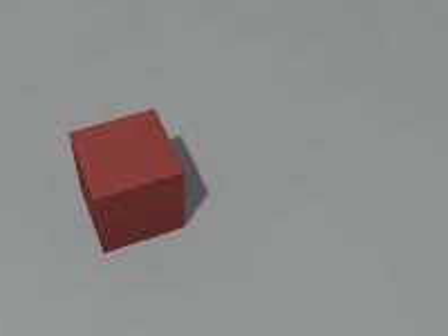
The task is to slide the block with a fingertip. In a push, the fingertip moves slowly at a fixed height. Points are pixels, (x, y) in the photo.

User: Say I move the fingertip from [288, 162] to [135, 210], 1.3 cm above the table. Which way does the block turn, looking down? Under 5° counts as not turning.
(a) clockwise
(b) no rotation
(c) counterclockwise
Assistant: a
